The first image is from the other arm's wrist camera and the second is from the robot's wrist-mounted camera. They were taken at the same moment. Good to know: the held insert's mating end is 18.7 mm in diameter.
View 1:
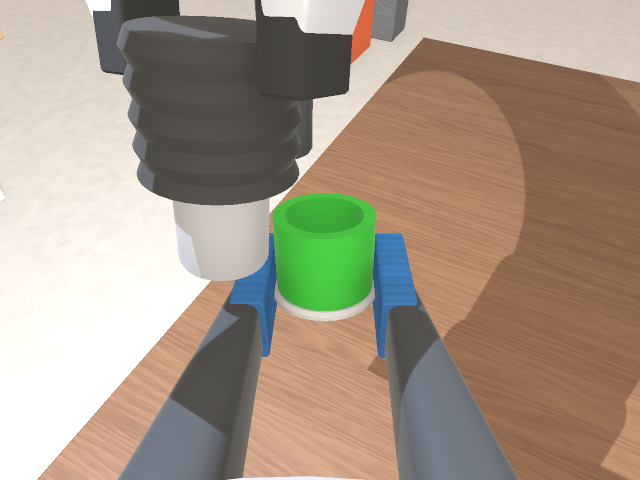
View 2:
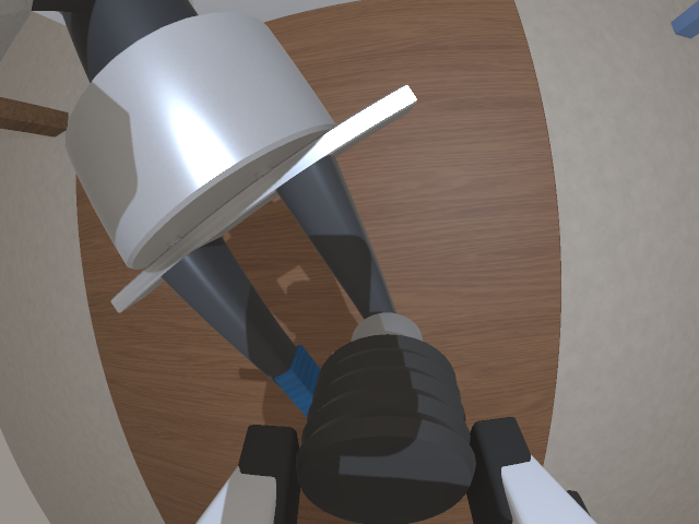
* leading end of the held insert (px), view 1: (224, 255)
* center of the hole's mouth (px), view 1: (324, 213)
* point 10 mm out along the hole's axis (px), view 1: (324, 177)
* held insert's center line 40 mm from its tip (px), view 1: (215, 57)
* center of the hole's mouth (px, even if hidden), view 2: (364, 421)
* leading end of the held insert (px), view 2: (387, 342)
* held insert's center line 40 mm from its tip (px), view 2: (385, 468)
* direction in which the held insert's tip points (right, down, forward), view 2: [0.09, -0.34, 0.94]
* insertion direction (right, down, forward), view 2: [0.00, -0.33, 0.94]
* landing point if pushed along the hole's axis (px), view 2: (386, 339)
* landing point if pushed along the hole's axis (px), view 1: (225, 261)
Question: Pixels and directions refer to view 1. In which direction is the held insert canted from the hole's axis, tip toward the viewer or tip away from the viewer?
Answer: away
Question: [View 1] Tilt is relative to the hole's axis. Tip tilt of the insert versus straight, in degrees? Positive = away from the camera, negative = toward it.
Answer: +3°
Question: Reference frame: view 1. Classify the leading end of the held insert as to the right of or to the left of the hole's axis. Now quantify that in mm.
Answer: left, 24 mm
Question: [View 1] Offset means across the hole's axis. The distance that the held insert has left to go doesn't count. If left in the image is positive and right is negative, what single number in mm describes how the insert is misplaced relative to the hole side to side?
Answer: +24 mm
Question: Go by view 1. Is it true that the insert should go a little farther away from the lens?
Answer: Yes
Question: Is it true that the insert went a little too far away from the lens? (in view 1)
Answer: No
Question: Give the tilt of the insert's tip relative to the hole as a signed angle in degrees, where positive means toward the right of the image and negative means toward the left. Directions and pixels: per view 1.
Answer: -5°
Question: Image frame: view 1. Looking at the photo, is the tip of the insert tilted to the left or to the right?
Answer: To the left.
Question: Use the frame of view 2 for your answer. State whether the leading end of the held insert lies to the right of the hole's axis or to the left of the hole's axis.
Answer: right
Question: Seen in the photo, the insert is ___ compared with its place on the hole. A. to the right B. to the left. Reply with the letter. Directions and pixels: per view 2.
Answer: A
